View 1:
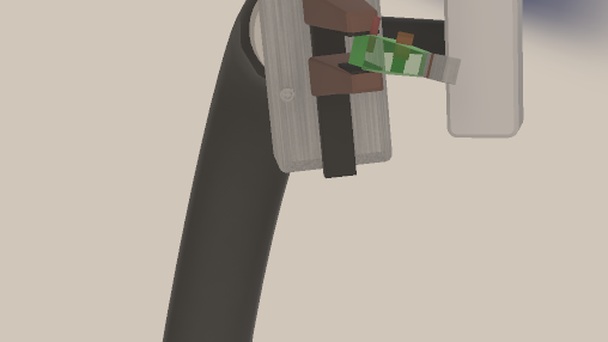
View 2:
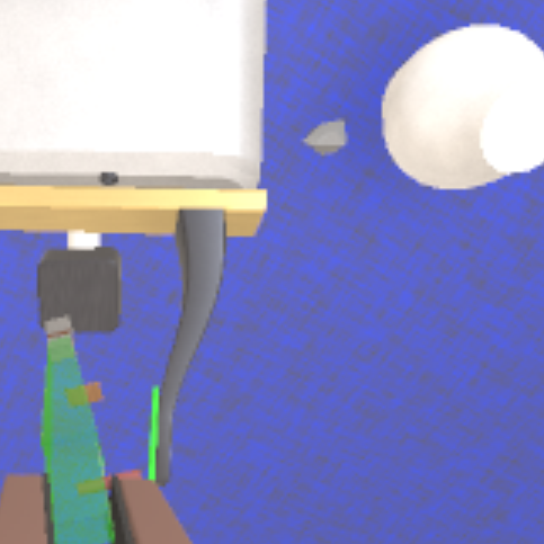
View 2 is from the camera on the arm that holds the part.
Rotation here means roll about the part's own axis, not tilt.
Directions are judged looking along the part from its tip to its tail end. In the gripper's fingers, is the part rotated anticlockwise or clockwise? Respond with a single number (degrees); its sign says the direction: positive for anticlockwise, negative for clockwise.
-18
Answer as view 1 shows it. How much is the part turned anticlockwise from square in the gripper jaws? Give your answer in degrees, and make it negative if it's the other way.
-18
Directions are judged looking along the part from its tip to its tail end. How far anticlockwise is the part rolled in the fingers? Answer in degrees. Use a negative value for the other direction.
-18
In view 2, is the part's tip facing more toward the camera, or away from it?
Away
